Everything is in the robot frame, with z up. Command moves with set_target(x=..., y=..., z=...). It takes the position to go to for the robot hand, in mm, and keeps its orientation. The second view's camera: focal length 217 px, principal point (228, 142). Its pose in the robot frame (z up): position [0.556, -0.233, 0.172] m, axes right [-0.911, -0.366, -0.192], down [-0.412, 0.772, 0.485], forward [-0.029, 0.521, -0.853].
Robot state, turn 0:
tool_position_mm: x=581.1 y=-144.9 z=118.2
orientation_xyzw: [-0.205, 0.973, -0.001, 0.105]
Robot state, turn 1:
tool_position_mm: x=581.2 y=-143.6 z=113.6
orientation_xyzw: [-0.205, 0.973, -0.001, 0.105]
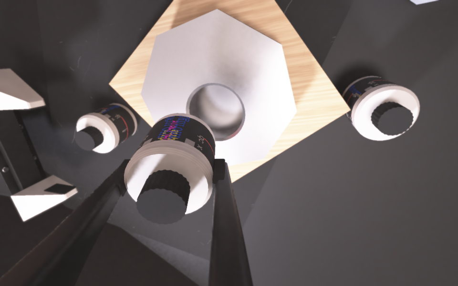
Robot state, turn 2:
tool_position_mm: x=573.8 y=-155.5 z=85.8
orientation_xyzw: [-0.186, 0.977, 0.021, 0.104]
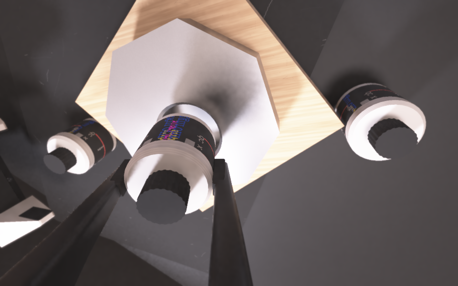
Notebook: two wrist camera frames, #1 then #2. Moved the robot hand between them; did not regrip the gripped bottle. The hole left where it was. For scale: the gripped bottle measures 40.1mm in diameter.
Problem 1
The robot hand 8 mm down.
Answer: set_target(x=573.8, y=-155.5, z=77.8)
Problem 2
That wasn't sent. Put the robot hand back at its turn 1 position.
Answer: set_target(x=581.2, y=-143.6, z=113.6)
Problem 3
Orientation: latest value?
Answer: [-0.186, 0.977, 0.021, 0.104]
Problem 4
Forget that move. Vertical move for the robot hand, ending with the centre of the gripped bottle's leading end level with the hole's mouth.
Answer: set_target(x=573.8, y=-155.5, z=75.2)
